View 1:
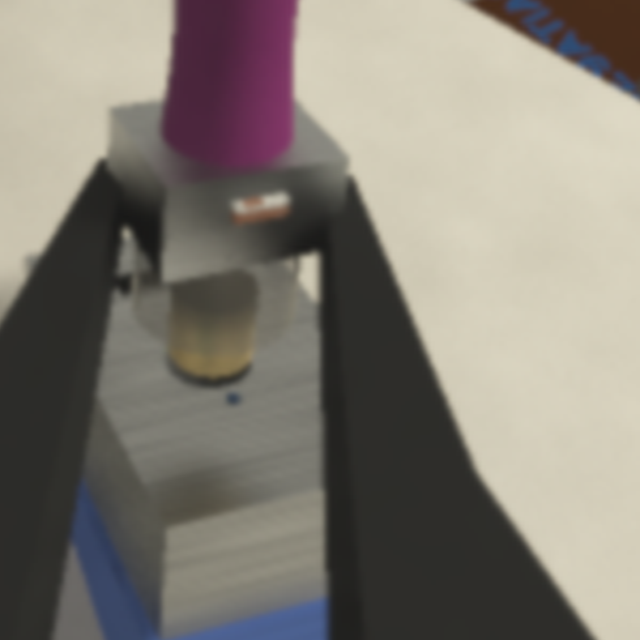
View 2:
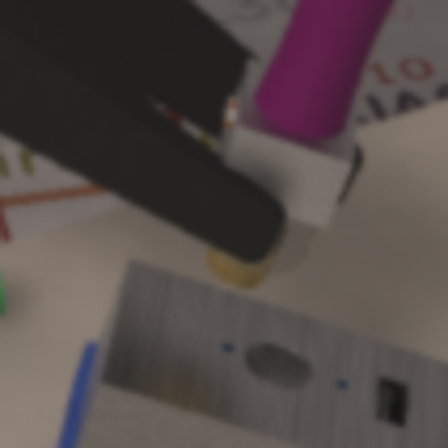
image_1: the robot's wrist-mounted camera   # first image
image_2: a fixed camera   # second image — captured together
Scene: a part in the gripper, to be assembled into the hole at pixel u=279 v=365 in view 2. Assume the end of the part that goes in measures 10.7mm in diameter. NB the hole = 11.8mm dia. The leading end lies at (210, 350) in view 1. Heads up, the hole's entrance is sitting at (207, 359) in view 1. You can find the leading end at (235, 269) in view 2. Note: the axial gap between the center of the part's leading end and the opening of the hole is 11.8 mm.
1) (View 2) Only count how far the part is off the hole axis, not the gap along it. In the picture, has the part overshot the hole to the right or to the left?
It has overshot to the left.

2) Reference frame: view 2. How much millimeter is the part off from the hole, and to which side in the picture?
13 mm to the left

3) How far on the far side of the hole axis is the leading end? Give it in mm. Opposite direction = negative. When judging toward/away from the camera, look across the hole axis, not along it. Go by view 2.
4
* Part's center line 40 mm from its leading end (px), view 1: (231, 62)
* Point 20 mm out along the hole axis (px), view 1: (216, 238)
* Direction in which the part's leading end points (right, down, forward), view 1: [-0.03, 0.83, 0.56]
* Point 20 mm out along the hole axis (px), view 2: (320, 270)
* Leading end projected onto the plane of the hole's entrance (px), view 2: (213, 325)
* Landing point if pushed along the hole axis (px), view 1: (205, 422)
